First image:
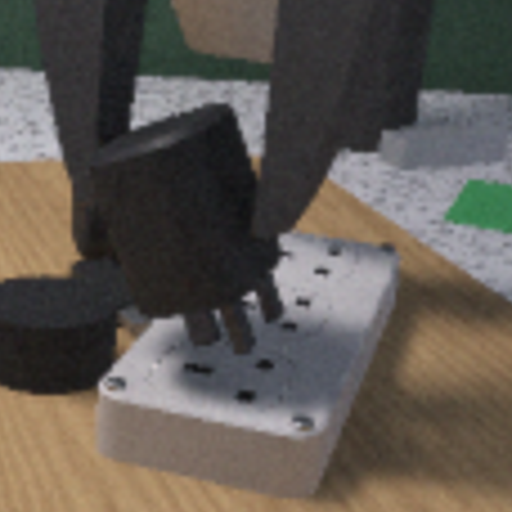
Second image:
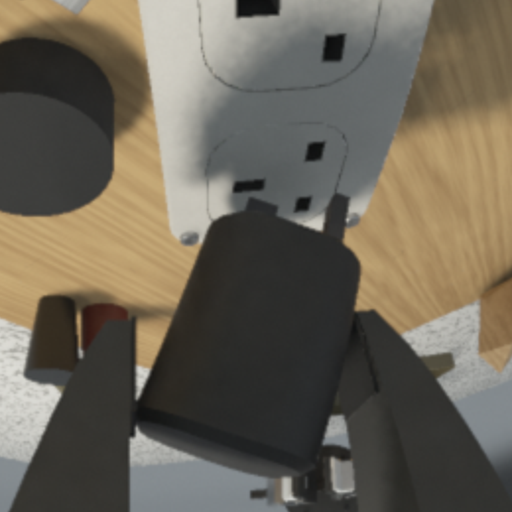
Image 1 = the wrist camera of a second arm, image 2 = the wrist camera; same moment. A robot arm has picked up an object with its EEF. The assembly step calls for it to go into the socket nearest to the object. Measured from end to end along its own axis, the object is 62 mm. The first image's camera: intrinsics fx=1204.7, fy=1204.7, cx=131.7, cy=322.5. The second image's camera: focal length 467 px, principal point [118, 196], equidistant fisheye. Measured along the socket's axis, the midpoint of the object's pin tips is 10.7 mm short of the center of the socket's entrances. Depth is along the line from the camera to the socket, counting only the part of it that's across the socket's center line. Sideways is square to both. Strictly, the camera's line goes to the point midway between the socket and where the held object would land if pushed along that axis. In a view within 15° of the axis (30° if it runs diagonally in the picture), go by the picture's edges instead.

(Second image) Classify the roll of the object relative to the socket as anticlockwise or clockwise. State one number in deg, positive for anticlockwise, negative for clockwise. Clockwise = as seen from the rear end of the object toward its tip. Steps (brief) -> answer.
Across its tip, its midline runs from [248, 199] to [330, 227]
Matched to the socket, that would run from [247, 203] to [332, 224]
So it's rolled about 8° clockwise
Answer: -8
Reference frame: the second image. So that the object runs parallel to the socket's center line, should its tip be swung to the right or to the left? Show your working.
Tip at [289, 213]
50 mm back along its center line: [233, 401]
If it were straight, that would be at [332, 406]
The difference has a component of 96.2 px to the left
At about 4.8 px/mm, that's 96.2 / 4.8 = 20.0 mm
Its rear end leans asin(20.0 / 50) = 24° that way, so its tip points to the right
Answer: Left
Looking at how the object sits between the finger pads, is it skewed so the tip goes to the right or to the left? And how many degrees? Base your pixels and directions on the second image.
23° right
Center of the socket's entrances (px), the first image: [222, 373]
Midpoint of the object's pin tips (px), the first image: [231, 339]
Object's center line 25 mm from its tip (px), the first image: [202, 256]
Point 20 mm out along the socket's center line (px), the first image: [229, 308]
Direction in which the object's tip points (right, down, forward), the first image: [0.34, 0.90, 0.26]
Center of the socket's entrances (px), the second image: [275, 183]
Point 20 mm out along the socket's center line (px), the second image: [292, 245]
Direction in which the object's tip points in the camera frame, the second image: [0.40, -0.76, 0.51]
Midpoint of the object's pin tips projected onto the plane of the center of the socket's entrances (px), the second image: [280, 181]
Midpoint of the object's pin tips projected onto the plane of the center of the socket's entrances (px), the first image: [228, 374]
